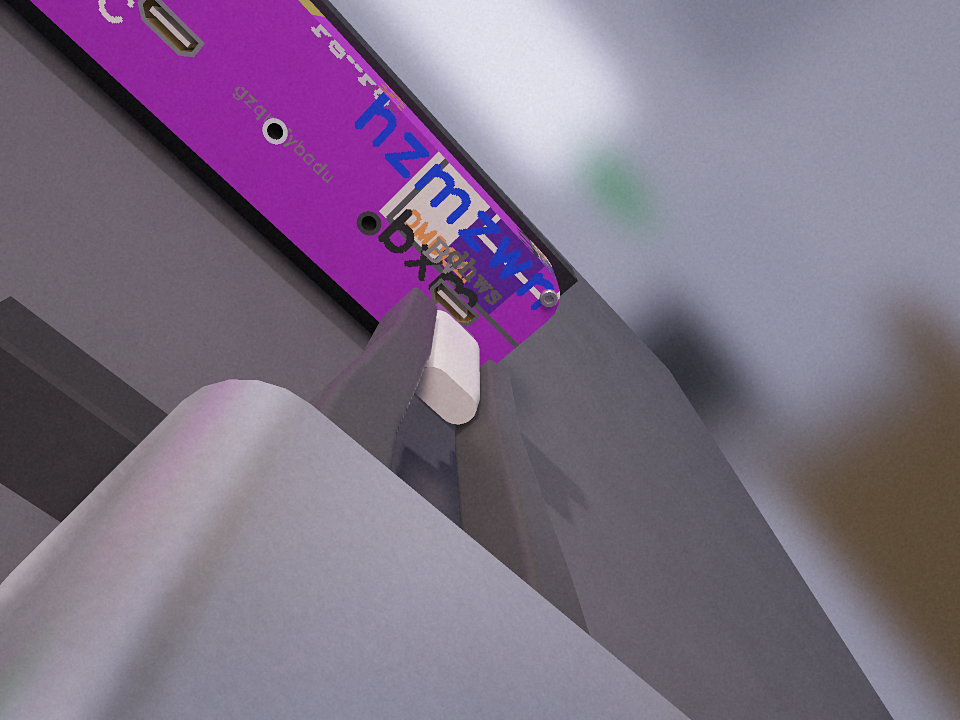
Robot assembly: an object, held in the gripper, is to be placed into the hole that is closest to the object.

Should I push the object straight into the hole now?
Yes. It's lined up and straight, so guide it straight in.
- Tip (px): (450, 324)
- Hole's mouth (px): (452, 305)
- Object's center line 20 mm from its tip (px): (448, 355)
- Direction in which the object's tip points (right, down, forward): [-0.01, -0.43, 0.90]
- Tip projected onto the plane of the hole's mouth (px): (452, 305)
